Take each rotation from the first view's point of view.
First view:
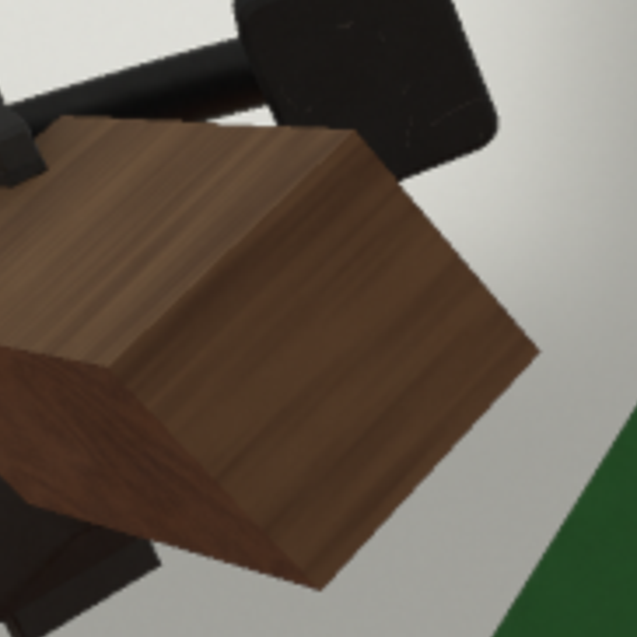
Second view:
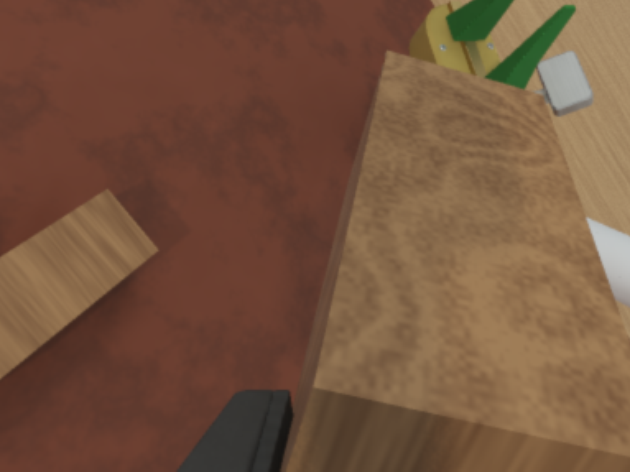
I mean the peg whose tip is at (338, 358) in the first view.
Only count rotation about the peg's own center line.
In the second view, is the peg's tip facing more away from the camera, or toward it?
Away
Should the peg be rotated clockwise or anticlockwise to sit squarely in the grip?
Clockwise
